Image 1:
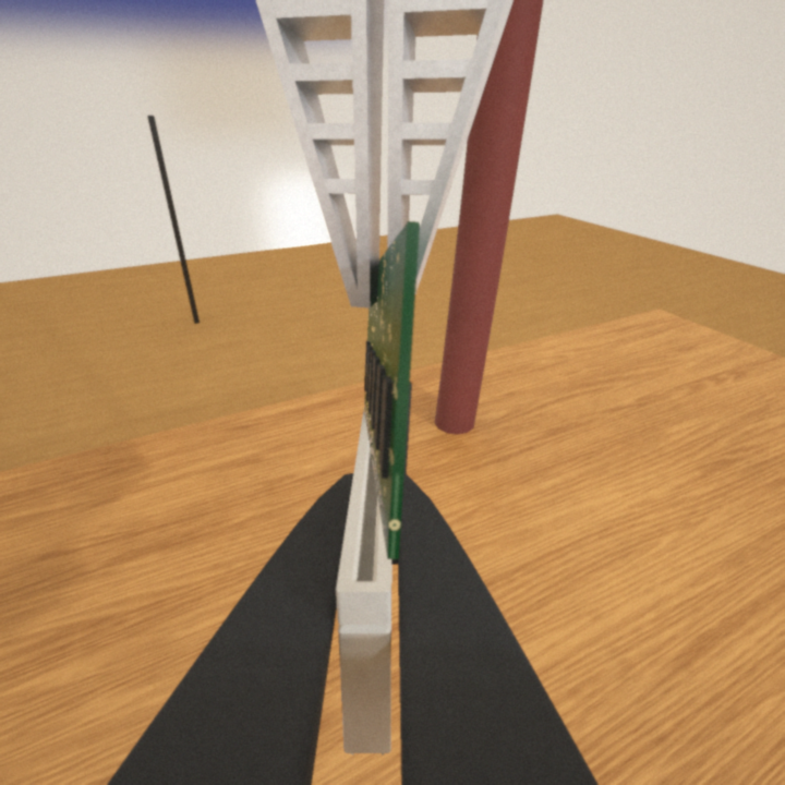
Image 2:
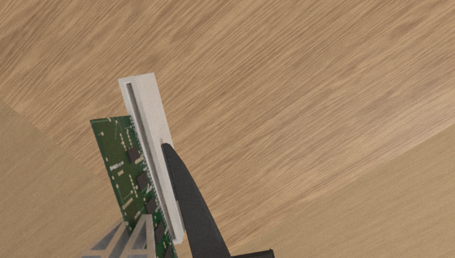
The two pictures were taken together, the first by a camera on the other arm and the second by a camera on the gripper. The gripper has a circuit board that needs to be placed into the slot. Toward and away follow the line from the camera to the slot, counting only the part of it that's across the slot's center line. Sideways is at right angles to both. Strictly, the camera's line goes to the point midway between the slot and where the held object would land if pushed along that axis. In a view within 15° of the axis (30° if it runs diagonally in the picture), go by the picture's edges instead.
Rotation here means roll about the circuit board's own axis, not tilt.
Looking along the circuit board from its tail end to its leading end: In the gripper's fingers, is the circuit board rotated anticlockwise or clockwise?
Anticlockwise
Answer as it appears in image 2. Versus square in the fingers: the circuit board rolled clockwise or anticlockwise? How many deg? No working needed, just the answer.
15.7° anticlockwise
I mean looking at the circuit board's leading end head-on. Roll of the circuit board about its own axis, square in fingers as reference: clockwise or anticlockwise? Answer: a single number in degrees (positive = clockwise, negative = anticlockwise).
15.7
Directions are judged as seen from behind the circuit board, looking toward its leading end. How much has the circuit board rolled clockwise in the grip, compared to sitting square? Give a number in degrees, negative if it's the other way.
-15.7
